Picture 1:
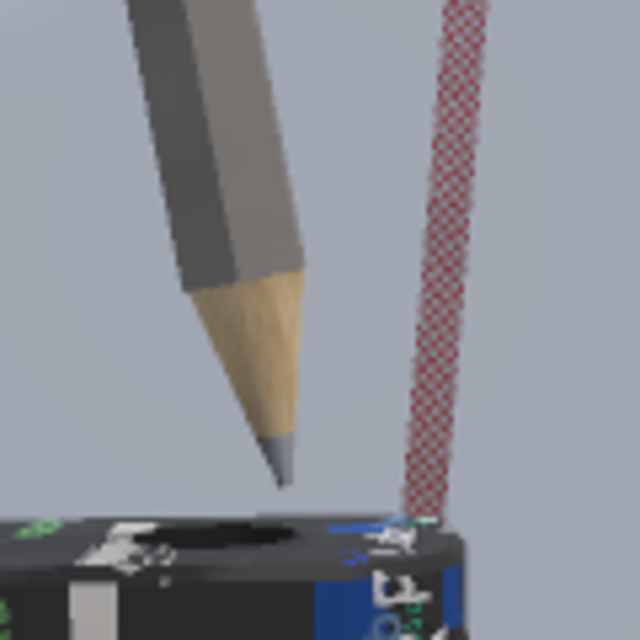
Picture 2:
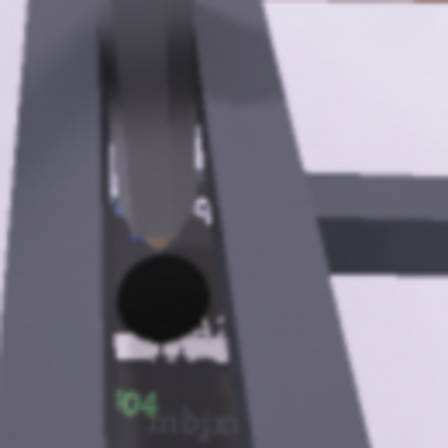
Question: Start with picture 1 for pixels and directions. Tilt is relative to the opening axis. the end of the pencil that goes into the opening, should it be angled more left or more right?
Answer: left
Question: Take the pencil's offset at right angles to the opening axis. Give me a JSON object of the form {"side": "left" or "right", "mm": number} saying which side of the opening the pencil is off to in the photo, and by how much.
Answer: {"side": "right", "mm": 4.6}
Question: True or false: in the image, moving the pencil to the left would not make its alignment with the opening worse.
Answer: True
